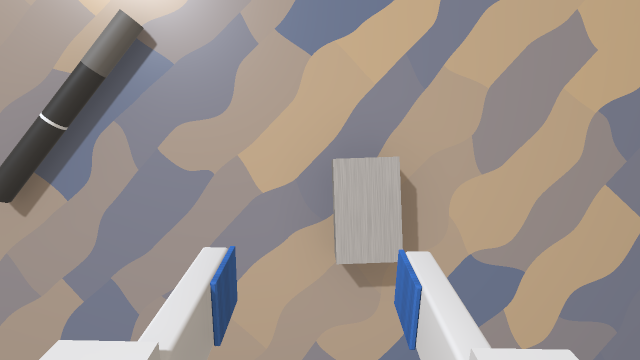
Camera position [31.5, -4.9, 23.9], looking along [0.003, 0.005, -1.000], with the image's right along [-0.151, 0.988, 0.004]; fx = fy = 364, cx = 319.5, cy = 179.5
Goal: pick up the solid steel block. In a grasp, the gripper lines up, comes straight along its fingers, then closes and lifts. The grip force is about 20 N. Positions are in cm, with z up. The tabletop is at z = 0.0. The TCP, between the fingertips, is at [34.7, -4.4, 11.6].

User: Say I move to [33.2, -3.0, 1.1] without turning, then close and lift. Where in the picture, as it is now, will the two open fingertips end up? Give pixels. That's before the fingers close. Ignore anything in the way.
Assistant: [301, 209] and [387, 210]

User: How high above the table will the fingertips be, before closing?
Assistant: 1.1 cm

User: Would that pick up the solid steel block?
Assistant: No.

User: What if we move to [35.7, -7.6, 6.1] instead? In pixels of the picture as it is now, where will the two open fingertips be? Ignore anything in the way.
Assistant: [195, 253] and [305, 256]

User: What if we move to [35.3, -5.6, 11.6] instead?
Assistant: [200, 284] and [360, 287]

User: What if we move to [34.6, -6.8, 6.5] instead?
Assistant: [212, 234] and [325, 237]

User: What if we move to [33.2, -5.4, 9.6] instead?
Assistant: [228, 218] and [365, 220]
